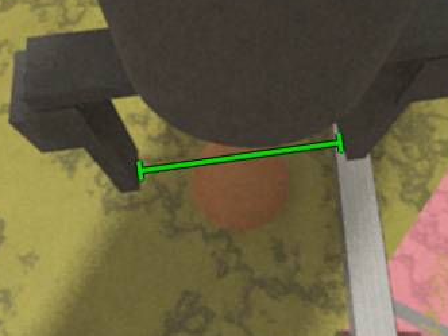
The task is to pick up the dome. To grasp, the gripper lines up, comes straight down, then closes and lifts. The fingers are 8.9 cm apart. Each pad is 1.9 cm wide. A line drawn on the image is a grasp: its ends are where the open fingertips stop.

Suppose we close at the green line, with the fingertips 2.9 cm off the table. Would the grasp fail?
Yes.
